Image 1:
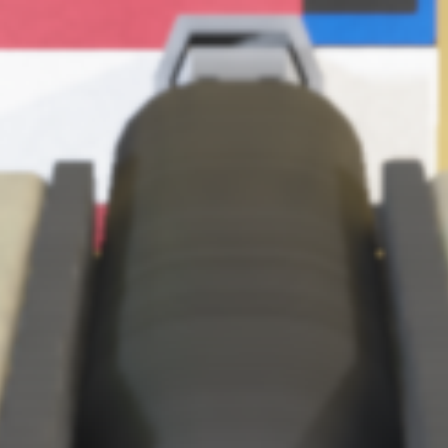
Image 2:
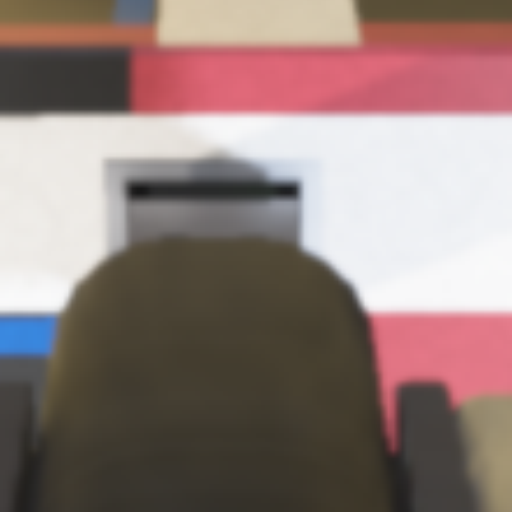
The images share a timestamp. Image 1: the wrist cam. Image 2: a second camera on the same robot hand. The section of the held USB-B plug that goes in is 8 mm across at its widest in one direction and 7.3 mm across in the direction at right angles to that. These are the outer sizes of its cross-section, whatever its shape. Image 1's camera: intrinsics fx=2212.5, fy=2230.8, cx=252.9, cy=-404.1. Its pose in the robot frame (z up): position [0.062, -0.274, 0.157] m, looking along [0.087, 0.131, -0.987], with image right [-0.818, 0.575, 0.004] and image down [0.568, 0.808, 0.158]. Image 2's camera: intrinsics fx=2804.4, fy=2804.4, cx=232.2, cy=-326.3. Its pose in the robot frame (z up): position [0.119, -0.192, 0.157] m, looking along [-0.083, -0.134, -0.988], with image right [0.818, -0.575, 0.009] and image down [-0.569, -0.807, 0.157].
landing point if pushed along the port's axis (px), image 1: [238, 92]
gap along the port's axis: 2.0 mm
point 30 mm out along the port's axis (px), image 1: [237, 333]
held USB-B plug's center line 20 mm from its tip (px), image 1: [238, 256]
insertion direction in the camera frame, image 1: [0.00, -0.16, 0.99]
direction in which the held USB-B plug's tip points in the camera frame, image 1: [-0.01, -0.16, 0.99]
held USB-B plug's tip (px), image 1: [238, 104]
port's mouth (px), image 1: [238, 92]
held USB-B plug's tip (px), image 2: [213, 273]
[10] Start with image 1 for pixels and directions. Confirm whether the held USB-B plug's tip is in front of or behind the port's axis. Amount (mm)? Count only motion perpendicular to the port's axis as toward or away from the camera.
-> 0.0 mm
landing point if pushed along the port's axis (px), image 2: [213, 258]
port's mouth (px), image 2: [213, 257]
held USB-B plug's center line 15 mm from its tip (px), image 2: [213, 405]
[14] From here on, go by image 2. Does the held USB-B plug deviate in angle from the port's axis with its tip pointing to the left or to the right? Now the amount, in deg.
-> 0°
